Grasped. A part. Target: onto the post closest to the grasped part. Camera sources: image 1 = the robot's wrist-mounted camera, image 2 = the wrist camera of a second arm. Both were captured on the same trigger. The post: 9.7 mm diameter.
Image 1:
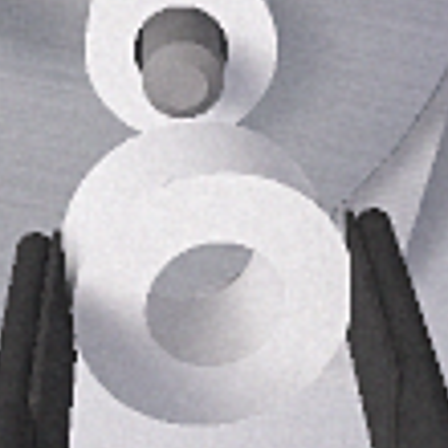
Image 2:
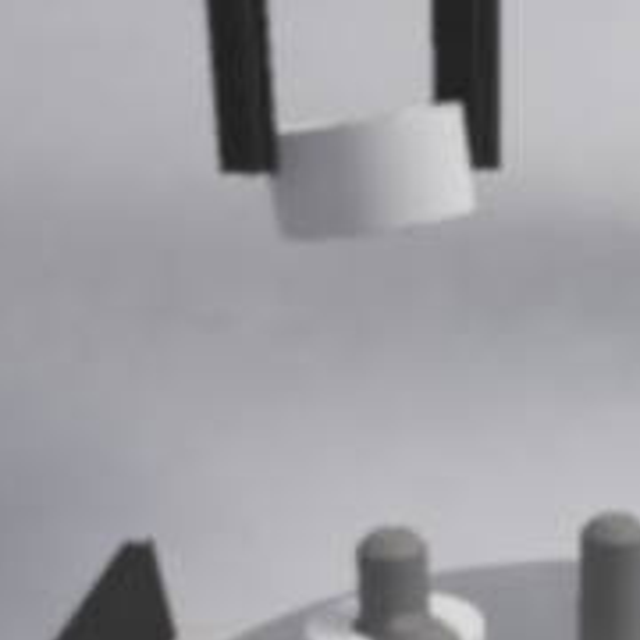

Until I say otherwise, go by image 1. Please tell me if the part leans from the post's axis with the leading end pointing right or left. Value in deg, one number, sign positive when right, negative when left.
-7.9
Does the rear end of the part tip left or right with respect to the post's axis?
right
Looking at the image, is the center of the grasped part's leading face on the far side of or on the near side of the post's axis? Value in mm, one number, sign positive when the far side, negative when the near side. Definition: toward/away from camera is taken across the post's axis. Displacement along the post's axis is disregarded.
0.6
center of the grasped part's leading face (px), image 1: (192, 242)
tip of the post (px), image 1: (183, 86)
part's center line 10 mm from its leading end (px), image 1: (211, 294)
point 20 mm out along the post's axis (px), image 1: (187, 153)
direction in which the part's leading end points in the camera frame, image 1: [-0.11, -0.44, 0.89]
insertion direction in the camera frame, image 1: [0.02, -0.45, 0.89]
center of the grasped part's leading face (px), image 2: (377, 223)
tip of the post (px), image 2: (391, 532)
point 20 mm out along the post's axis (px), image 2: (385, 383)
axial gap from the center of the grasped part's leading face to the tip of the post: 39.6 mm
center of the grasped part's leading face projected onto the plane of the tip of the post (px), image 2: (389, 530)
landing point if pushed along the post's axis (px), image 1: (183, 91)
